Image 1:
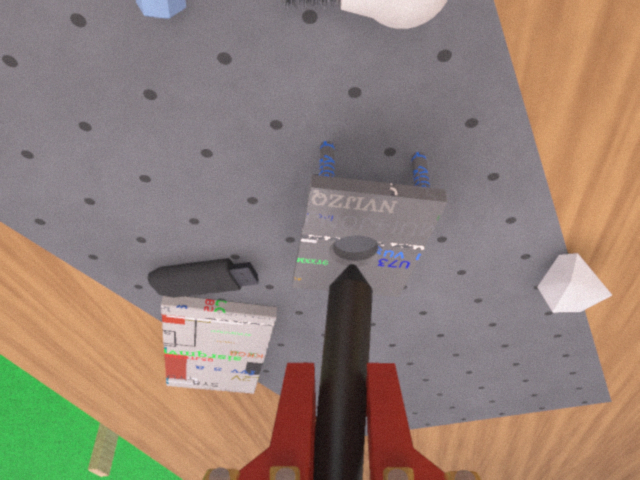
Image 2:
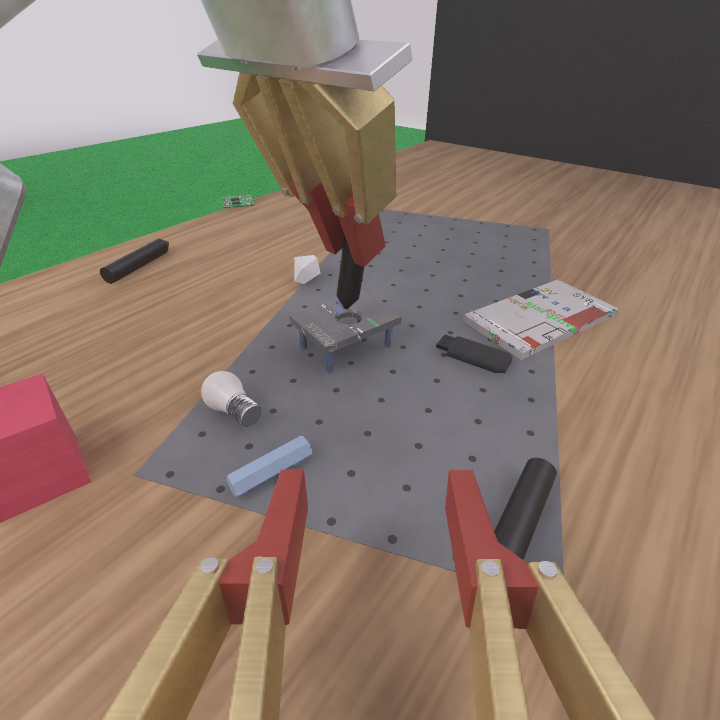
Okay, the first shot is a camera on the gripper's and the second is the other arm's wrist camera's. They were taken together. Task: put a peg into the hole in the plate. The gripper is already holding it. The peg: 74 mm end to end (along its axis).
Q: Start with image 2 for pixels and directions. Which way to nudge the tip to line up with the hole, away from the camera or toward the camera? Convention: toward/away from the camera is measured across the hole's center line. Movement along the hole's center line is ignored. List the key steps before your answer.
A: Image 2: tip at x=346, y=308, hole at x=349, y=316
Image 1: tip at x=352, y=266, hole at x=355, y=251
Let g be the gap along the axis, d the offset away from image 2's camera, and s the offset to the right in image 2
s ≈ -2.0 mm
In image 2 it looks 5.5 mm out along the axis: 0.85 g + 0.53 d = 5.5
In image 1 it looks -1.2 mm across the axis (right is positive): 0.68 d - 0.73 s = -1.2
Solving: g = 8.9 mm, d = -3.9 mm
So: away
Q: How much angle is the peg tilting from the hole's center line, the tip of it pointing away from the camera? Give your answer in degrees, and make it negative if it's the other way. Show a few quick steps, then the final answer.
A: If it were straight, the peg would be seen about 59° from end-on
It's seen about 60° from end-on
Its rear end leans 60 - 59 = 1° away from the camera, so its tip points toward the camera
So: -1
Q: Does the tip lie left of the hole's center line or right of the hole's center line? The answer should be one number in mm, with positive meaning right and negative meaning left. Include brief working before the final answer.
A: Tip at x=346, y=308, hole at x=349, y=316
Gap along the axis ≈ 8.8 mm
Pushed straight in, it lands at x=346, y=319
Its miss has a component of 3.0 px left
Scale that way ≈ 1.53 px/mm
Offset = 3.0 / 1.53 = 2.0 mm
So: -2.0
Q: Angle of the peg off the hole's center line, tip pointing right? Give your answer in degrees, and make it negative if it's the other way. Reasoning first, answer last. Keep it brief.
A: Tip at x=346, y=308
30 mm back along its center line: x=352, y=265
If it were straight, that would be at x=345, y=264
The difference has a component of 6.6 px right
At about 1.67 px/mm, that's 6.6 / 1.67 = 4.0 mm
Its rear end leans asin(4.0 / 30) = 8° that way, so its tip points left
So: -8
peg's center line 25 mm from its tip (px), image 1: x=347, y=336
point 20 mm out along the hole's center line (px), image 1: x=357, y=300
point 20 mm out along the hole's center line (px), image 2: x=349, y=289
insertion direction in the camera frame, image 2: [-0.01, 0.79, 0.61]
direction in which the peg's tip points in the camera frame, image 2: [-0.14, 0.80, 0.59]
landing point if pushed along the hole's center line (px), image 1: x=352, y=244
